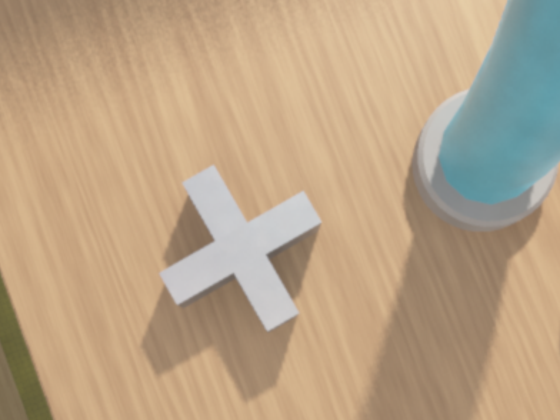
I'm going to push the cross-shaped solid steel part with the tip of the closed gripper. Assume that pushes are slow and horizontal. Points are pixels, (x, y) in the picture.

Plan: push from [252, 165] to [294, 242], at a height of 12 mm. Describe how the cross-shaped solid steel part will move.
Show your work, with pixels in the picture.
In the picture, it goes mostly down.
The center of mass is at [241, 251].
The push's line passes right of the center of mass.
Pushing down, right of the center of mass, turns it clockwise.
Answer: It slides, and turns clockwise by about 30° (seen from above).
